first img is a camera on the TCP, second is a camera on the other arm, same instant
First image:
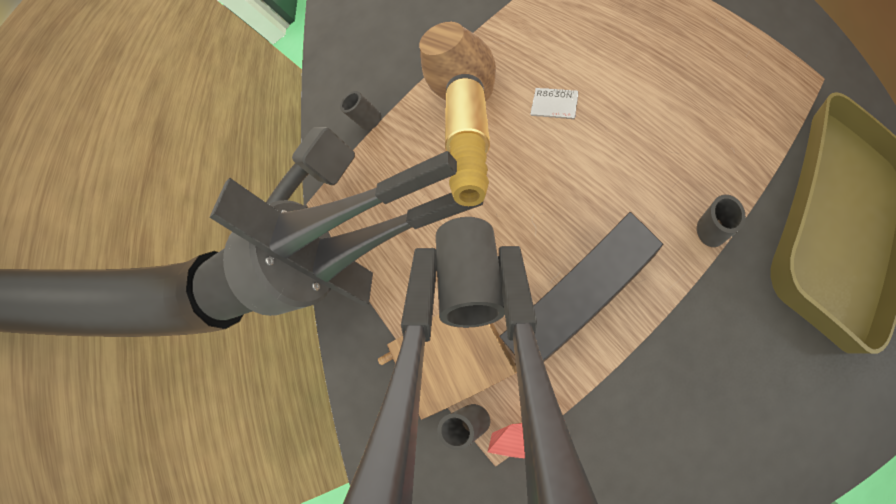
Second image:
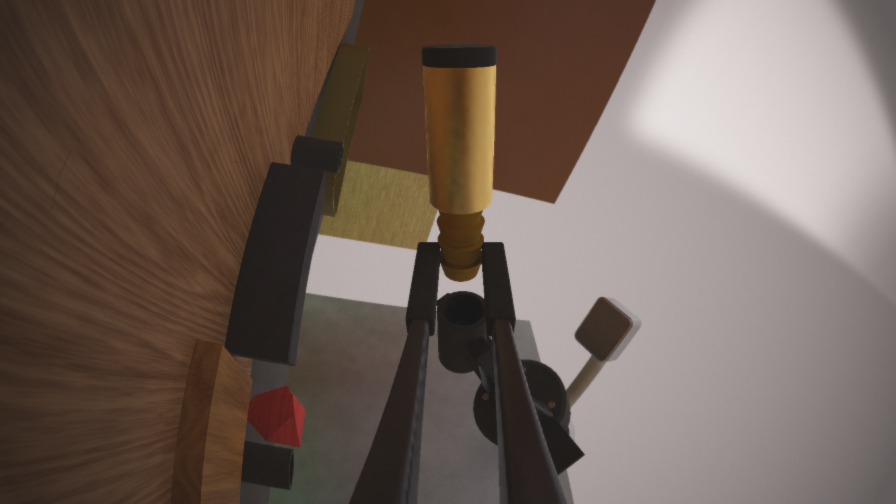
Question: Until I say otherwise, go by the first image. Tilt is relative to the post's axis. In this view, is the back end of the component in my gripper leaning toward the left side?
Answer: No
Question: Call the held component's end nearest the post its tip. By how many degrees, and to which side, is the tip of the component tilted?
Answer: 3.7° to the left
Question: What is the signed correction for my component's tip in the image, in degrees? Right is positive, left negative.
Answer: 3.7°
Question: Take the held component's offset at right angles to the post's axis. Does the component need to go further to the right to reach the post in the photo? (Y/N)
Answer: Y
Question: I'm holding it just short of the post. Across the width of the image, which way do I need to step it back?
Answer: To the right.
